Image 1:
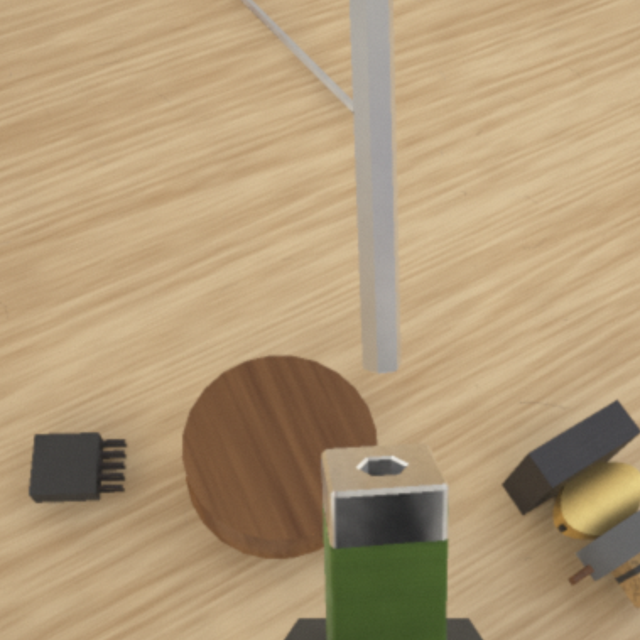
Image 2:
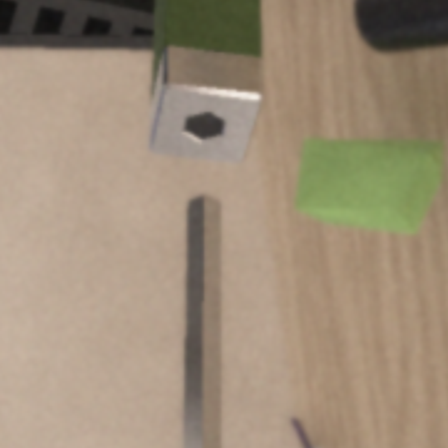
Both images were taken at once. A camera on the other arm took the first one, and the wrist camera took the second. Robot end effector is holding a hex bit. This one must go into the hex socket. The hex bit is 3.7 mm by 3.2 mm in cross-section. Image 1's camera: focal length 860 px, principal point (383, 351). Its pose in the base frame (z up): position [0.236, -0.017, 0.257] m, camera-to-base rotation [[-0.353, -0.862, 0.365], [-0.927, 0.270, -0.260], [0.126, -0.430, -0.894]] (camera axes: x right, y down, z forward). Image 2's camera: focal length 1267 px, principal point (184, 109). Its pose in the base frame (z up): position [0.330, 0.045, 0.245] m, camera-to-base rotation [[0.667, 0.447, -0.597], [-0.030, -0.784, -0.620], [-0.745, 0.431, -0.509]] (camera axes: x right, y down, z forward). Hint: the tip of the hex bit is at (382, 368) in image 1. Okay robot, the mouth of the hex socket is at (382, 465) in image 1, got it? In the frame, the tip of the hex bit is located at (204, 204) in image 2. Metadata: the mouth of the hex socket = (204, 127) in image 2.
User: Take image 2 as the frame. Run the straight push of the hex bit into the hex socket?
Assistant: Not yet. Turn the hex bit 10° clockwise, as seen from its rear end. Then slide it straight in.
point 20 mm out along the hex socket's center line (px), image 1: (381, 255)
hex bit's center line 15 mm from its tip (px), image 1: (377, 201)
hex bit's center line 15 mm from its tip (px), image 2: (203, 339)
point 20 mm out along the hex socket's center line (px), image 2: (203, 296)
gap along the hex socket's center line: 9.6 mm
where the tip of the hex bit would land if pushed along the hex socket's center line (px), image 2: (204, 127)
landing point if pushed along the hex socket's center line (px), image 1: (382, 465)
